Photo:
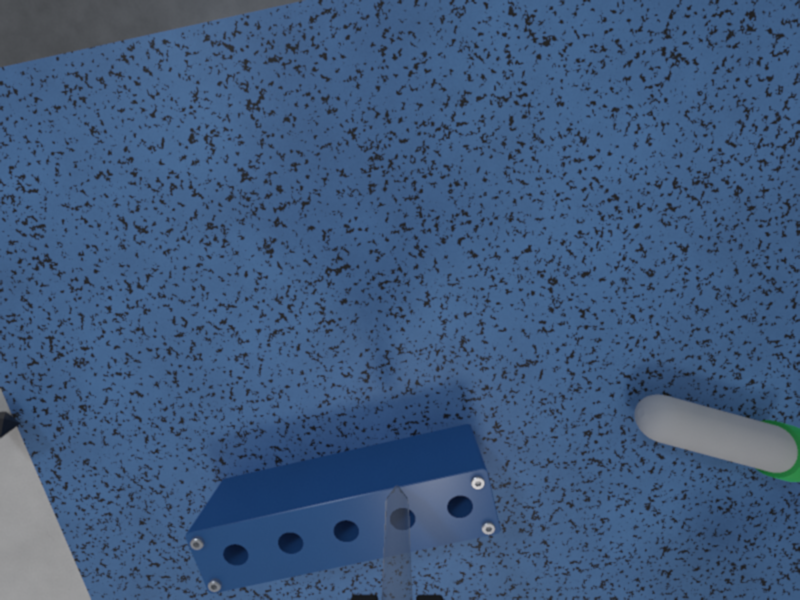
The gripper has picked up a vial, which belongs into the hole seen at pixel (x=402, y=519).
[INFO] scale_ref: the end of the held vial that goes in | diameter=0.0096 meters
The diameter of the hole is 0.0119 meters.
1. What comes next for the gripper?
Move the vial 2.4 mm right and 18.9 mm away from the camera. Then slide it straight in.

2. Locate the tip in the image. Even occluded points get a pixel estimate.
[397, 488]

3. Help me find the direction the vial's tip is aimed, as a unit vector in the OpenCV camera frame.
[0.00, -0.18, 0.98]

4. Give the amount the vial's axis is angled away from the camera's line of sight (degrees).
38°

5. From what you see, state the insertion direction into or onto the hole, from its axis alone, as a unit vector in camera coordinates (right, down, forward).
[0.00, -0.19, 0.98]

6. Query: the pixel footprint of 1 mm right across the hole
2.2

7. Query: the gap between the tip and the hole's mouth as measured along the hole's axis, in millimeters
3.2 mm

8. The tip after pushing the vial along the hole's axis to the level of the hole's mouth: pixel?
[397, 482]

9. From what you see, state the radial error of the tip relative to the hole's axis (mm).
19.0 mm
